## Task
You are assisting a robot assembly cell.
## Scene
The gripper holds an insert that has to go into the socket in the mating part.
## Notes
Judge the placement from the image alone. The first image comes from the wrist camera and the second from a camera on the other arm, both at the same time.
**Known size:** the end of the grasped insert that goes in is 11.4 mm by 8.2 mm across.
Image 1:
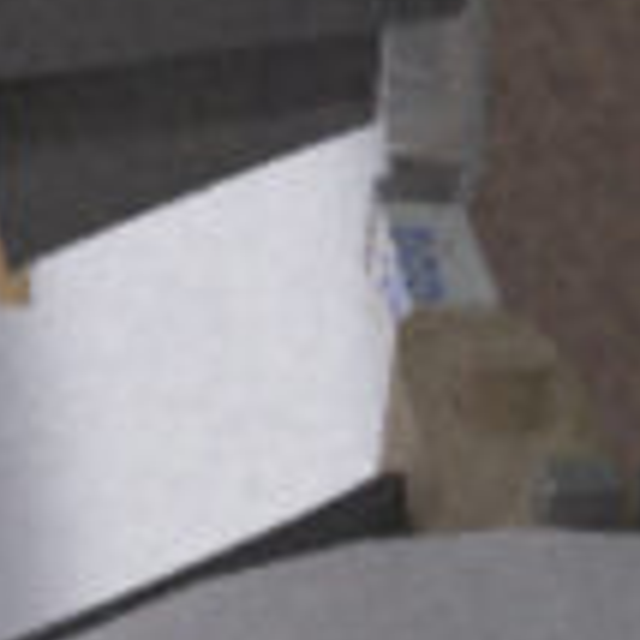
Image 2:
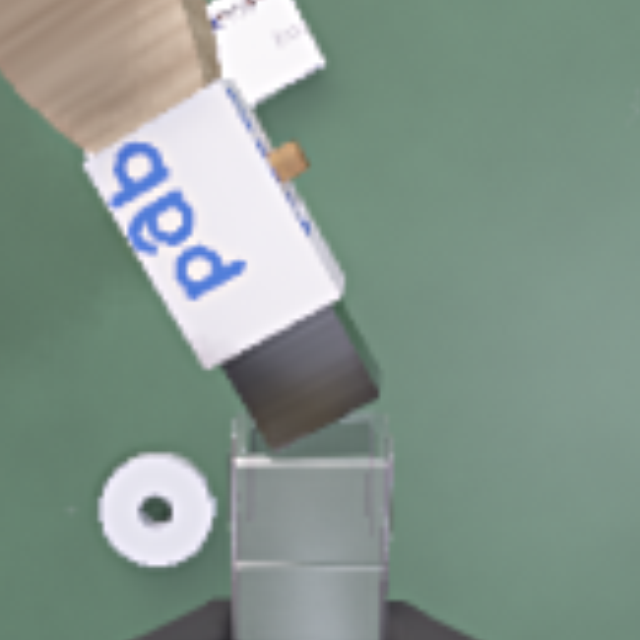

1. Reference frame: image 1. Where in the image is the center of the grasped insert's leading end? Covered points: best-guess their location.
(399, 216)

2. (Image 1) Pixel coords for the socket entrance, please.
(425, 187)

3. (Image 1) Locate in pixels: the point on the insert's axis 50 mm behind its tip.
(484, 475)

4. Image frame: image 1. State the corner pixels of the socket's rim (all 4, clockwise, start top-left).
(396, 157), (467, 165), (453, 216), (386, 209)

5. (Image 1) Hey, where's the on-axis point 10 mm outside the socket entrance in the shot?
(421, 258)

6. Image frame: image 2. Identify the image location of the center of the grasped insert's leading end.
(329, 414)

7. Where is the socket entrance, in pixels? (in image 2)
(311, 434)

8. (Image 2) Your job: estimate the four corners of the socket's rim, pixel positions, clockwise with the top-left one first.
(253, 415), (369, 417), (373, 453), (249, 452)

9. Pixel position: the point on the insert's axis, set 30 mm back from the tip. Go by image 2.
(165, 128)

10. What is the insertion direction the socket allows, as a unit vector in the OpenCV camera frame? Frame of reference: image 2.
[-0.01, 0.91, 0.42]

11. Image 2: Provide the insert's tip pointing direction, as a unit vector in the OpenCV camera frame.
[0.49, 0.84, 0.21]

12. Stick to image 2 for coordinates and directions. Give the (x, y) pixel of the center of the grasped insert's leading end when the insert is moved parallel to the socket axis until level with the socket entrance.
(329, 446)

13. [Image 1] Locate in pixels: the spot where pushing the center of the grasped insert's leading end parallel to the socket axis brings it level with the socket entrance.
(401, 192)

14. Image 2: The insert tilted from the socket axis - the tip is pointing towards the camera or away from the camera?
Towards

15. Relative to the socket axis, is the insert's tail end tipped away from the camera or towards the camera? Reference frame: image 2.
Away

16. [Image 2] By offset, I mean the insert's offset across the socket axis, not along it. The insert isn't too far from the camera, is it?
No, it isn't.

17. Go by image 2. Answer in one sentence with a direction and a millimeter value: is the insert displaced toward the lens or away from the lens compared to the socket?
It is displaced 3 mm toward the lens.

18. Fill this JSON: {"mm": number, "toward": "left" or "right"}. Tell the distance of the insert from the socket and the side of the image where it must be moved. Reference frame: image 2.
{"mm": 2, "toward": "left"}

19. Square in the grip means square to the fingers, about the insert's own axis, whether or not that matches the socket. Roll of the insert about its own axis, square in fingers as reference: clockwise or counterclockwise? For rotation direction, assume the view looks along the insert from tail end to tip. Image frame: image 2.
Clockwise

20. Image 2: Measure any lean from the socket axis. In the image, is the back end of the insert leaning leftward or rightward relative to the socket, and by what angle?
Leftward, 30°

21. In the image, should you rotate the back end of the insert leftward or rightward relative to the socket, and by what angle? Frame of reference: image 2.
Rightward, 30°

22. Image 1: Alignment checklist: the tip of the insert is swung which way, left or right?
left

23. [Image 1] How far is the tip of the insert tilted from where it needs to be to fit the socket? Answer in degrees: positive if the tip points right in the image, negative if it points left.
-11°

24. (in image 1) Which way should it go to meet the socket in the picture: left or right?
Right

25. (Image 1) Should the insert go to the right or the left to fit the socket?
It should go to the right.
